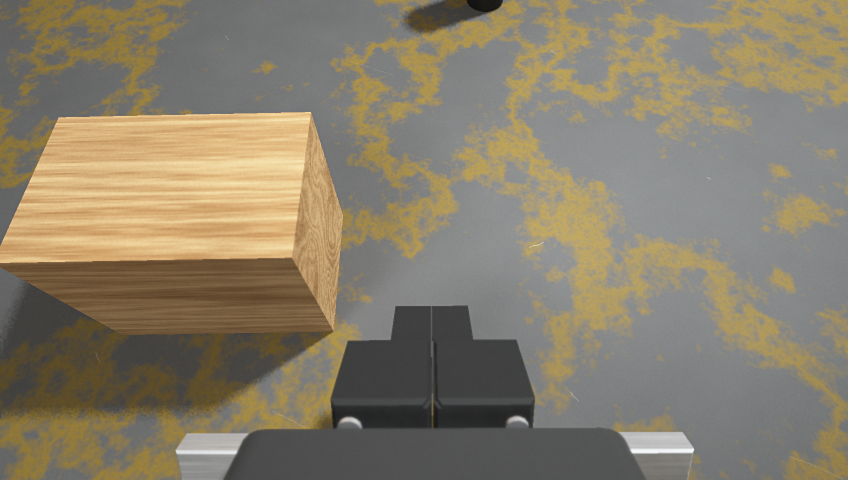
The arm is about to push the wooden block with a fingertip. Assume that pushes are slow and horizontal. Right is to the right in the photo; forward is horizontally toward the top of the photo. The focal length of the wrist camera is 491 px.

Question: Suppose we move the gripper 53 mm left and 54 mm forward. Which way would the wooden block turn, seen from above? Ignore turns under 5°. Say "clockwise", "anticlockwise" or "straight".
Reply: anticlockwise

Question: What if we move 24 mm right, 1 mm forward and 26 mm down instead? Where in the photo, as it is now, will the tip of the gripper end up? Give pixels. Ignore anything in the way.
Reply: (498, 357)

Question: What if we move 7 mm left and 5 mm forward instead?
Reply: (407, 322)
